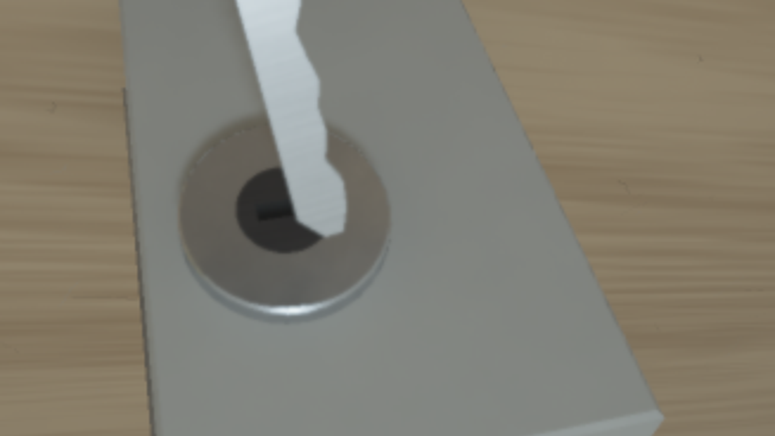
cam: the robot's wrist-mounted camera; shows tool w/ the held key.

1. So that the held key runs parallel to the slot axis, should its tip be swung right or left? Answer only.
Left

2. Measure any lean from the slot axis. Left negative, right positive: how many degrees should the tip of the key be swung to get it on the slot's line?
-16°

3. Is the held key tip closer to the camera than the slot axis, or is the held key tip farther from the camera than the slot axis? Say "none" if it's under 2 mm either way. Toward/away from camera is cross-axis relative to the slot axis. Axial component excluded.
Closer

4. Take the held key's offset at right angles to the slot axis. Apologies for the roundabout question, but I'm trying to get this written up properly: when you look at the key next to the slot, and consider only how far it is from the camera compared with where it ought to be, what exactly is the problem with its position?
It's too close to the camera

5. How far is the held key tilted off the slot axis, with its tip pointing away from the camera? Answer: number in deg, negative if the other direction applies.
-27

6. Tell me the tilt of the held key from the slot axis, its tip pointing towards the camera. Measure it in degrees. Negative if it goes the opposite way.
+27

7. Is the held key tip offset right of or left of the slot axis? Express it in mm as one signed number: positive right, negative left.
+6.2

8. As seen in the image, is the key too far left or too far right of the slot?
Too far right

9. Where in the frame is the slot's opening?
[284, 208]

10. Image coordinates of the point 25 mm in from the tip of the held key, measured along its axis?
[280, 36]

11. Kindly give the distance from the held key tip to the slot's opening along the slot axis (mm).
11.5 mm

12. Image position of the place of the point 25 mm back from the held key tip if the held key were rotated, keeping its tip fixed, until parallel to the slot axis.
[343, 95]

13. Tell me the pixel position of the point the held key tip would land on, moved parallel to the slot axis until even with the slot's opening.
[328, 277]
